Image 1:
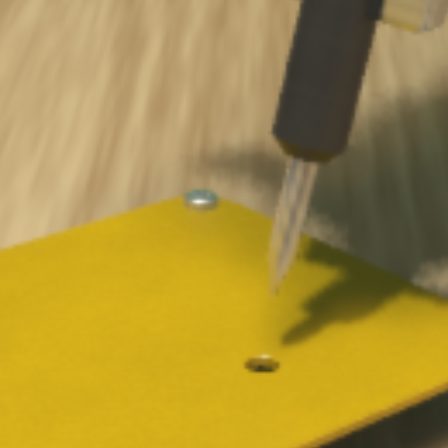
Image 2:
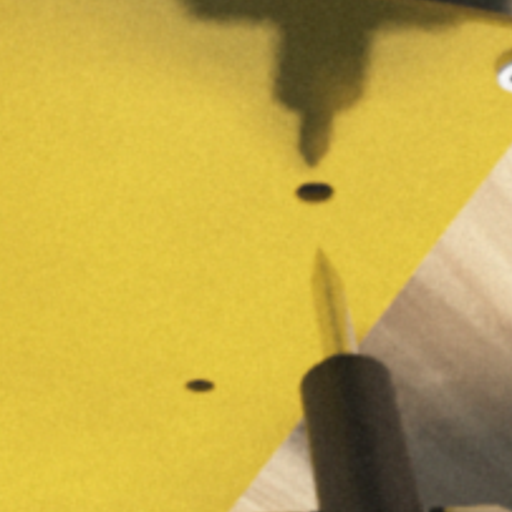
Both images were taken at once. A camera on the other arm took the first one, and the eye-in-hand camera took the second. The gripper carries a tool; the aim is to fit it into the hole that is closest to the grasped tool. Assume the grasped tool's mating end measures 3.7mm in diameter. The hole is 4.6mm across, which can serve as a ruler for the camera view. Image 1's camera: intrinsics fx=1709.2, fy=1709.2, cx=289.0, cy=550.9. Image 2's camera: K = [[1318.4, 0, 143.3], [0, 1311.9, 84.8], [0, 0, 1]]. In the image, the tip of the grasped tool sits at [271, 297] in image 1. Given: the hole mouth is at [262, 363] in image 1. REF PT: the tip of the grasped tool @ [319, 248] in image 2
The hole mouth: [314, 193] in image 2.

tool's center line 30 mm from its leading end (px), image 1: [327, 62]
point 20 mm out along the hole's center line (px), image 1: [266, 219]
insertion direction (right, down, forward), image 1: [-0.03, 0.83, 0.55]
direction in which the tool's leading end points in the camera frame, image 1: [-0.23, 0.90, 0.38]
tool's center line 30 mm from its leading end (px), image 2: [361, 464]
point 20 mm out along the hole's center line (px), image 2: [322, 344]
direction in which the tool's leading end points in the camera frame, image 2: [-0.03, -0.59, 0.80]
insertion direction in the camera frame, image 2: [0.03, -0.78, 0.62]
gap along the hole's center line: 9 mm
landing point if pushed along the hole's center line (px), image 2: [315, 185]
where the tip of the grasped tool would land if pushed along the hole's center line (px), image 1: [270, 358]
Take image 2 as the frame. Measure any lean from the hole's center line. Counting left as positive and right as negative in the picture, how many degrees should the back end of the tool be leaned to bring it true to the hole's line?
5.3°
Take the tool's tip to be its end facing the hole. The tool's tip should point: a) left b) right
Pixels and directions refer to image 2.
b
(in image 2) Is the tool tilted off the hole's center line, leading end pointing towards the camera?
no
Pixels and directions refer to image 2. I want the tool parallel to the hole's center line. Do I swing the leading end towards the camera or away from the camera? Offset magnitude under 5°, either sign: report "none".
towards
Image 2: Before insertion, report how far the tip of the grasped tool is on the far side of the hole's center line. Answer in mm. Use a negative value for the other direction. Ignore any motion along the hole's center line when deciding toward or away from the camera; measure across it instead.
-2
